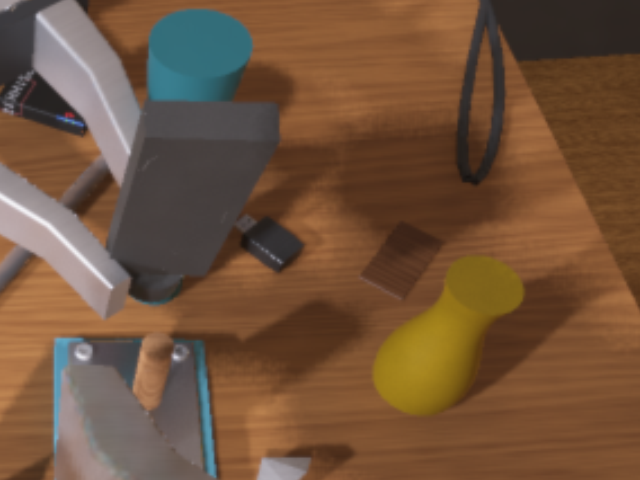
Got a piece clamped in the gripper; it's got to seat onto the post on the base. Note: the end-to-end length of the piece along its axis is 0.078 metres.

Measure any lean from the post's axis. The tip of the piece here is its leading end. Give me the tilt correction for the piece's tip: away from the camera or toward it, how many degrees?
Toward the camera, 13.8°
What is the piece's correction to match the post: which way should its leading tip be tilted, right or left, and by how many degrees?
Right, 5.2 degrees
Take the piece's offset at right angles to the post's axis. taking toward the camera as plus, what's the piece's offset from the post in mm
-3.4 mm
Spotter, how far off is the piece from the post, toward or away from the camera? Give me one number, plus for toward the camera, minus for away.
-3.4 mm
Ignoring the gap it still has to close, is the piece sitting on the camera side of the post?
No
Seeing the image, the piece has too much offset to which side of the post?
The left
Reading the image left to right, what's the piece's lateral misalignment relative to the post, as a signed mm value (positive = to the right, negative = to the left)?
-7.2 mm
